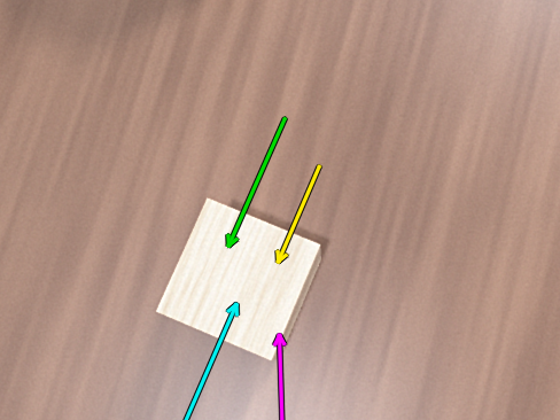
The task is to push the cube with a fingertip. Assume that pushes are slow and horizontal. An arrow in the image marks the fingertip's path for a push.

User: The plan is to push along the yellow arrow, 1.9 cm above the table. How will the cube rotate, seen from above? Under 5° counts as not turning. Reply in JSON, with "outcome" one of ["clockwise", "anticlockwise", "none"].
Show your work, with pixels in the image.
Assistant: The push goes from (319, 166) to (278, 261).
In the image, it goes mostly down.
The center of mass is at (245, 283).
The push's line passes right of the center of mass.
Pushing down, right of the center of mass, turns it clockwise.
Answer: {"outcome": "clockwise"}
